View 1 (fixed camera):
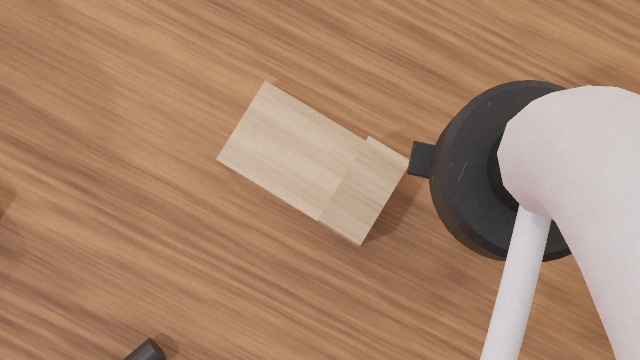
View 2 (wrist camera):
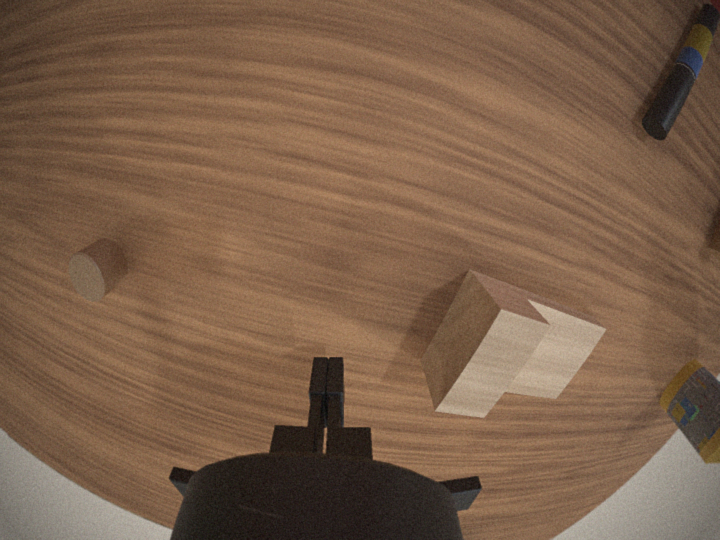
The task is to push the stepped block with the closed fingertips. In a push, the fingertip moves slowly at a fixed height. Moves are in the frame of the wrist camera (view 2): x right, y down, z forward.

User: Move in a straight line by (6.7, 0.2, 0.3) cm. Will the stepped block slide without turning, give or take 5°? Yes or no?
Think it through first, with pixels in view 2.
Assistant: The push goes from (329, 375) to (466, 373).
In view 2, it goes mostly right.
The center of mass is at (512, 348). Projected to the push's height, it's at (514, 352).
The push's line passes below the center of mass.
Pushing right, below the center of mass, turns it counterclockwise.
Answer: No
